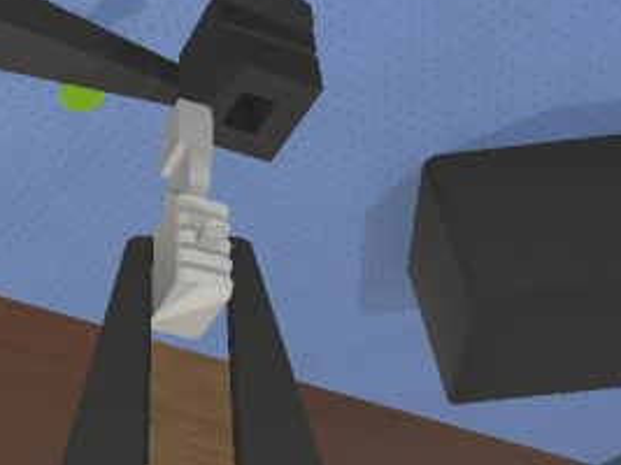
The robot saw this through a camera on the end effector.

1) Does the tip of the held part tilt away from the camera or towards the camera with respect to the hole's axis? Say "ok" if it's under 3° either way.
ok

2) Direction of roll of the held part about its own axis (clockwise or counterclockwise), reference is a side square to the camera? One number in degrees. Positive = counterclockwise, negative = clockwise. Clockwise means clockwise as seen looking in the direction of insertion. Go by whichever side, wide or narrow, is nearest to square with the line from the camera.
-22

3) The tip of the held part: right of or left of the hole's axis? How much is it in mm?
11.4 mm left

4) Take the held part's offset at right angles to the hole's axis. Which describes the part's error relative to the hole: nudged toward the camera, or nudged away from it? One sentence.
It's nudged toward the camera.

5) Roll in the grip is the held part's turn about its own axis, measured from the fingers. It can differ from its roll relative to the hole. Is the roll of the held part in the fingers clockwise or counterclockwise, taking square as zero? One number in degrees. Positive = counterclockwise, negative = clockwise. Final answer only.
-22

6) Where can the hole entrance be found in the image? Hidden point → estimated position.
(249, 113)

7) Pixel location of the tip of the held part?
(186, 118)

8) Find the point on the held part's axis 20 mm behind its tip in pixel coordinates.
(187, 209)

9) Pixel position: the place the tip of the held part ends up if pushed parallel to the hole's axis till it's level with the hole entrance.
(186, 96)
